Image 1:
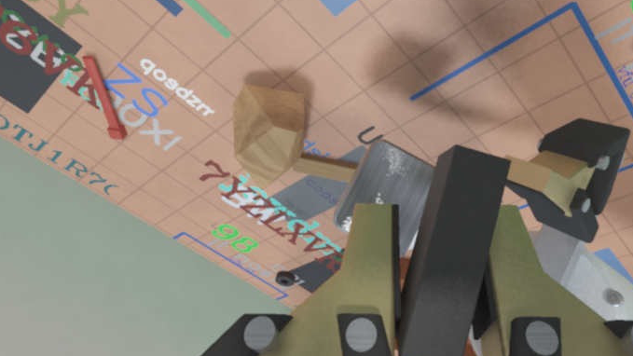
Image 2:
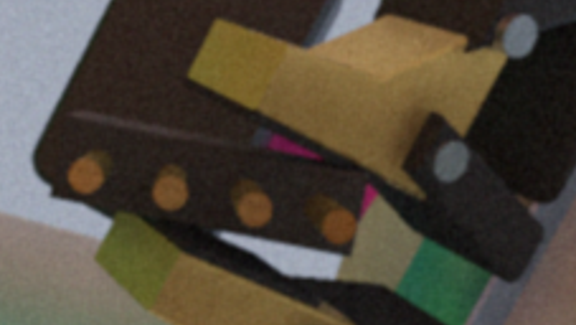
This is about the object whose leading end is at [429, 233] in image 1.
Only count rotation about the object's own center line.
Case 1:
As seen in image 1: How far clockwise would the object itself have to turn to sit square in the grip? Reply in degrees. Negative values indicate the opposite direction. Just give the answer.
-16
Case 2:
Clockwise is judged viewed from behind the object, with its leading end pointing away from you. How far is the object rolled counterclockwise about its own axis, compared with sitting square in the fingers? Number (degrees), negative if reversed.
-16
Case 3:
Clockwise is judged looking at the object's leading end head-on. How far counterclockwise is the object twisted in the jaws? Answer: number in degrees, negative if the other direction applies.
16
